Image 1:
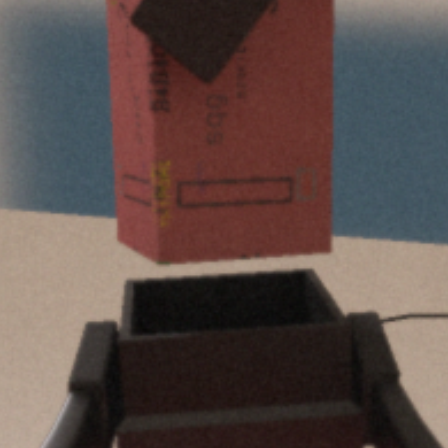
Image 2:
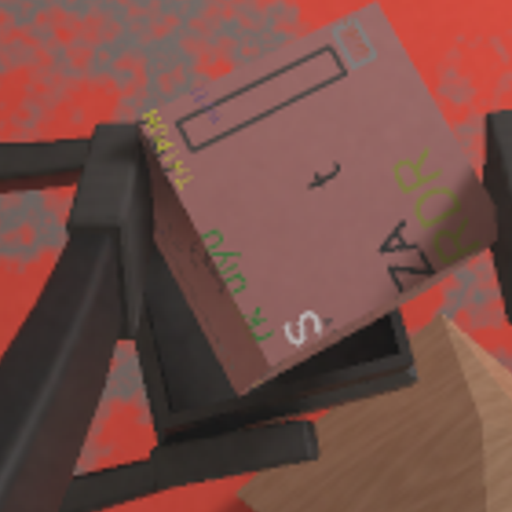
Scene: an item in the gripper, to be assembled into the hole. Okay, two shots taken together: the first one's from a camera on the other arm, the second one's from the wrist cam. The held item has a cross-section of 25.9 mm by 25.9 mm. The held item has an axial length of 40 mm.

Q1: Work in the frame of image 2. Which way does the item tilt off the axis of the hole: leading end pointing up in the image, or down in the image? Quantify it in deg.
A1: 0.7° up
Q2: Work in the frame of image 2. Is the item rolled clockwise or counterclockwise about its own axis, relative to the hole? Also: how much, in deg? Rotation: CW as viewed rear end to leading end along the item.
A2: 14.7° counterclockwise
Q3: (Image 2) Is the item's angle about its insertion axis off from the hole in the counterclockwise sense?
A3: Yes.
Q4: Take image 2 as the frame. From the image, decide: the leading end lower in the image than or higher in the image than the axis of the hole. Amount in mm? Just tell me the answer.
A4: 1.4 mm higher
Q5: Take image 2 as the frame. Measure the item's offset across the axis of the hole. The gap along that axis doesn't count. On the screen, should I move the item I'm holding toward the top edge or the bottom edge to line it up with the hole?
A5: bottom
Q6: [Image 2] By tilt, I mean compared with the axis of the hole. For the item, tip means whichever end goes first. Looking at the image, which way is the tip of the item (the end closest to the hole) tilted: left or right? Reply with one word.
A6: left
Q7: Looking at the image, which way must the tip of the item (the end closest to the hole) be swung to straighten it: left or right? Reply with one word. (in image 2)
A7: right
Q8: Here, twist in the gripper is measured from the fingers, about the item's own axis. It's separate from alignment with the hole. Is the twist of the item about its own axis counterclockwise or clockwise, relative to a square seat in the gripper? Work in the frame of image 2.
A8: Counterclockwise
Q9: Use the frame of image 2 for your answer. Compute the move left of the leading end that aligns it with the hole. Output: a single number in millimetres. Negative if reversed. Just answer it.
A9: +2.8
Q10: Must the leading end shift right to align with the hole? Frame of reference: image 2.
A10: No
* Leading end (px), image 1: (219, 246)
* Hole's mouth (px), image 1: (227, 300)
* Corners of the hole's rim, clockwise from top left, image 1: (133, 281), (305, 270), (338, 322), (129, 336)
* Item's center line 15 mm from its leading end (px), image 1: (216, 147)
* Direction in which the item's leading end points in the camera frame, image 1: [0.01, 0.97, 0.25]
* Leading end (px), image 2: (282, 247)
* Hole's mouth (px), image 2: (258, 269)
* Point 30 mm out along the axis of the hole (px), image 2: (258, 222)
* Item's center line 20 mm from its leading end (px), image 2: (301, 216)
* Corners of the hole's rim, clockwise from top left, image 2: (118, 187), (341, 133), (400, 353), (170, 414)
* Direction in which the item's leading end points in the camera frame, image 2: [-0.16, 0.26, 0.95]
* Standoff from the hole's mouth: 7.7 mm
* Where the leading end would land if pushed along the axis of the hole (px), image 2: (281, 258)
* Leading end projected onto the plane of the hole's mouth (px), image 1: (221, 294)
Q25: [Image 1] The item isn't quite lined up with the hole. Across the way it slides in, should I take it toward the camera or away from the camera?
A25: toward
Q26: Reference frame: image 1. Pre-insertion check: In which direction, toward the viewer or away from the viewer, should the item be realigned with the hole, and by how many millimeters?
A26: Toward the viewer, 3.1 mm
